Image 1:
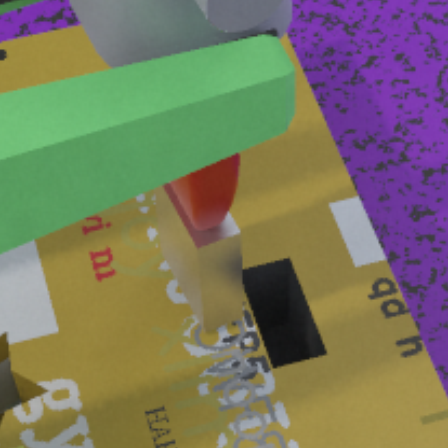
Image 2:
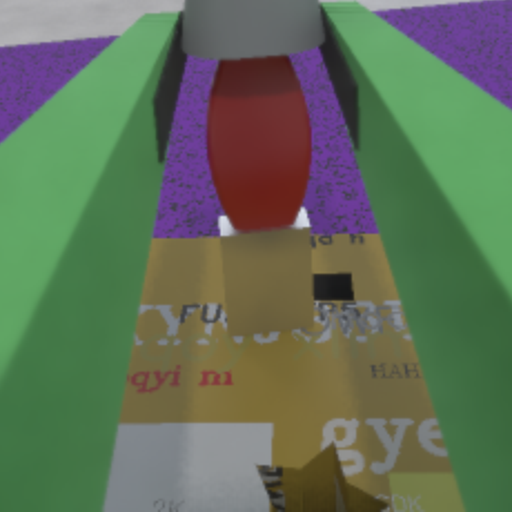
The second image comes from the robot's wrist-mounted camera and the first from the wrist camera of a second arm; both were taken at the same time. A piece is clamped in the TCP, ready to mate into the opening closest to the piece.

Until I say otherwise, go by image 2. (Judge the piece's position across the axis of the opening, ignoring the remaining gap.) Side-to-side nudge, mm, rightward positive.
7.9 mm

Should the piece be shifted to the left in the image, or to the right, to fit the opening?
It should be shifted to the right.

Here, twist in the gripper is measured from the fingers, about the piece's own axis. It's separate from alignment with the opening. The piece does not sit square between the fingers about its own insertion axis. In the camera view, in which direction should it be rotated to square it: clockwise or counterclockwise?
Clockwise

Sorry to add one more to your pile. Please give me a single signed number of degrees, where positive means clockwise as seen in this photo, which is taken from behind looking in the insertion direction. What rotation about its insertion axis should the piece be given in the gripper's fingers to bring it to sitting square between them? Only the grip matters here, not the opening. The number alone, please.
3

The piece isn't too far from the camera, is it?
No, it isn't.

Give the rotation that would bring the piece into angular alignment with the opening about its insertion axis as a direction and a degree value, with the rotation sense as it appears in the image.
clockwise 8 deg

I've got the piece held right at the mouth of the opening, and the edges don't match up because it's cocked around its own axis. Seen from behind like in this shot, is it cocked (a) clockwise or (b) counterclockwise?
b

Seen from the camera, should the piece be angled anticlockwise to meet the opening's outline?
No
